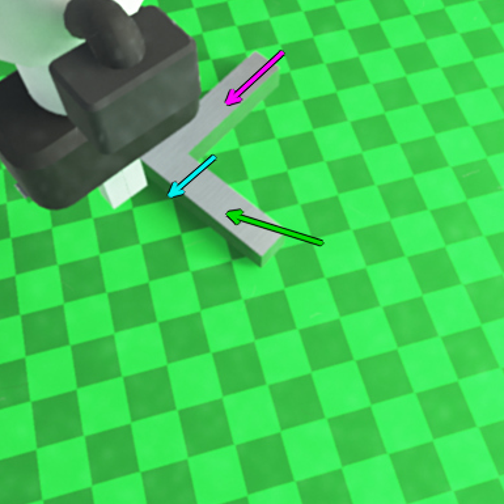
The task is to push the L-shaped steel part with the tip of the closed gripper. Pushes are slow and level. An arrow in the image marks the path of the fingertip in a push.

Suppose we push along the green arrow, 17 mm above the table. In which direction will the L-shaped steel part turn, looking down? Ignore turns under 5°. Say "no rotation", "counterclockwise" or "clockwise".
clockwise
